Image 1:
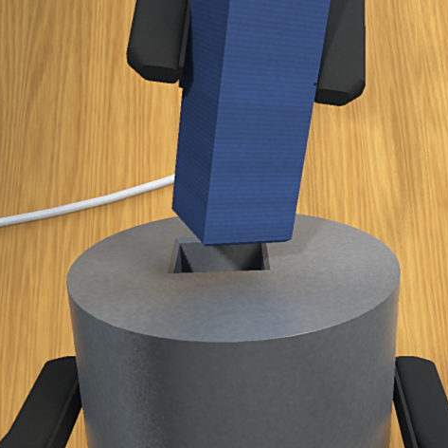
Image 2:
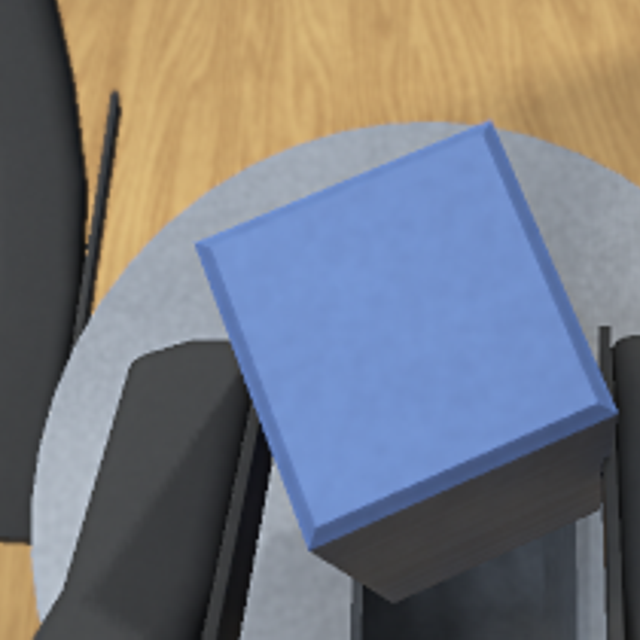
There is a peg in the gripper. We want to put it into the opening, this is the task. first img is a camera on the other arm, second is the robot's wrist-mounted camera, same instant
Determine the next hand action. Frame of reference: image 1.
Tilt the peg's rear end 8° left, pivoting on its tip. Turn it 23° clockwise, as seen from its rear end. Move the peg 2 mm left and 6 mm farther from the camera. Then slide it straight in.
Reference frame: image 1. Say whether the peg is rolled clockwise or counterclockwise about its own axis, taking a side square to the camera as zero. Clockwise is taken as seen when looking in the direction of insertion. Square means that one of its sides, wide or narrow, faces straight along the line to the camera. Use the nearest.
Counterclockwise
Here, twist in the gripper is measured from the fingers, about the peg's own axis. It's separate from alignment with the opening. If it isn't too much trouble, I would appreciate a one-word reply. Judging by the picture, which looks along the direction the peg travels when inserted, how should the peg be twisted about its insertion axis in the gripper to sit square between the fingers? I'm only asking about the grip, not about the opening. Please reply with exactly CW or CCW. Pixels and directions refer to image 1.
CW
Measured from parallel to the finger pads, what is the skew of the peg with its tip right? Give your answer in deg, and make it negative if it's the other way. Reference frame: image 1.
0
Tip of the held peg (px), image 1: (229, 227)
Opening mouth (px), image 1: (219, 252)
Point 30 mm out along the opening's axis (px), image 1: (212, 57)
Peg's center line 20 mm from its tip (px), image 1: (246, 91)
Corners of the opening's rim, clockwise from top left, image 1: (179, 239), (261, 236), (265, 268), (172, 271)
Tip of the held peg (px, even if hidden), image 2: (455, 452)
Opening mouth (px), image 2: (472, 558)
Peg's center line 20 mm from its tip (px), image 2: (437, 409)
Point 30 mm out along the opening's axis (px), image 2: (535, 535)
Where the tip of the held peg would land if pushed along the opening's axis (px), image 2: (445, 461)
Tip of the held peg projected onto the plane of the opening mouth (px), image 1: (230, 267)
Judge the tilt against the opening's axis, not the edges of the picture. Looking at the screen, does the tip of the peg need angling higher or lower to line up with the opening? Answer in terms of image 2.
Higher
